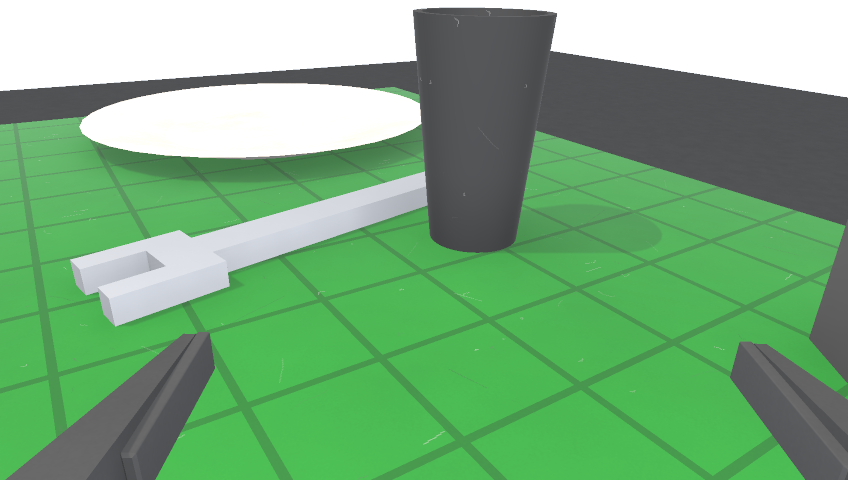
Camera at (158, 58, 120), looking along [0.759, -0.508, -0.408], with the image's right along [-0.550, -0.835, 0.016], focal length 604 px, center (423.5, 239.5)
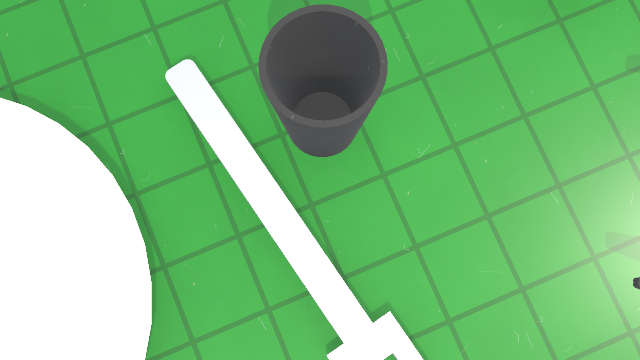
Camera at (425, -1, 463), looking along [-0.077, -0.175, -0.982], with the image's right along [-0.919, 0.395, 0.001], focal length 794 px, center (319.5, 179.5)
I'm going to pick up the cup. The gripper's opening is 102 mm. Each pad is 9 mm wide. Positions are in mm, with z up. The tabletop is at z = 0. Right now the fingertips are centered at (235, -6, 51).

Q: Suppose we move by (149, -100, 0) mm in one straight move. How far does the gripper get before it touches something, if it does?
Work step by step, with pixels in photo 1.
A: Path of the gripper's tip: (473, 354) to (448, 131)
Height above the table: 51 mm to 51 mm
Nothing is in the way.
Answer: All the way

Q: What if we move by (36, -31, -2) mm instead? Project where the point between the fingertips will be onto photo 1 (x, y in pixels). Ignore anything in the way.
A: (482, 257)

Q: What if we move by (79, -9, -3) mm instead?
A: (337, 224)

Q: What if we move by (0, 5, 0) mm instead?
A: (452, 362)

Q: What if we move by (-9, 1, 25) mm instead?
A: (506, 259)
